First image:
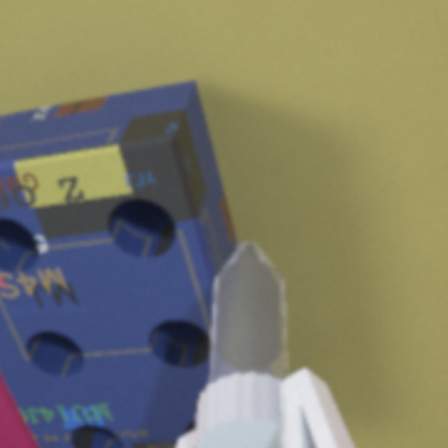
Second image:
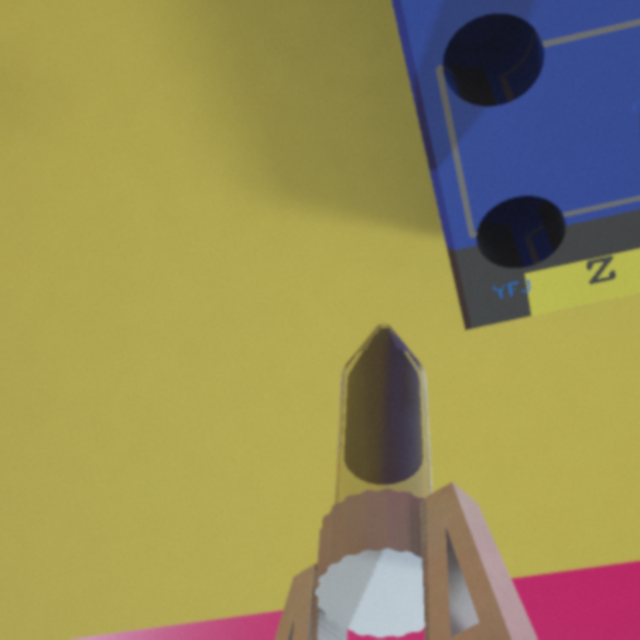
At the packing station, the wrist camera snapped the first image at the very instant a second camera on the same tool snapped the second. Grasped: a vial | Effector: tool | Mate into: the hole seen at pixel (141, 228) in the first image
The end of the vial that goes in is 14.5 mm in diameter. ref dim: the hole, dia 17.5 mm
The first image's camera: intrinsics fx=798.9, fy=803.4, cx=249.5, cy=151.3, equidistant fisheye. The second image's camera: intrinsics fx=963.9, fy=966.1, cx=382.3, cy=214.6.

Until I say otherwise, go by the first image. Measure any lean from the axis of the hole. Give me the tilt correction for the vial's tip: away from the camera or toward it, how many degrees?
Away from the camera, 2.7°

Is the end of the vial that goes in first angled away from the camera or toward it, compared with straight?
toward

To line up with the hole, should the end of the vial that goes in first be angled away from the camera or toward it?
away

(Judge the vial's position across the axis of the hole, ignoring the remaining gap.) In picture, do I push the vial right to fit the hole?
No

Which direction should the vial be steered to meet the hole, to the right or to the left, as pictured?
It should be steered to the left.

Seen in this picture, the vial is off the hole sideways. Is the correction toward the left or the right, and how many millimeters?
Toward the left, 25.2 mm

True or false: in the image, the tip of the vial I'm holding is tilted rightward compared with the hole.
False

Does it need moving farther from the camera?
Yes.
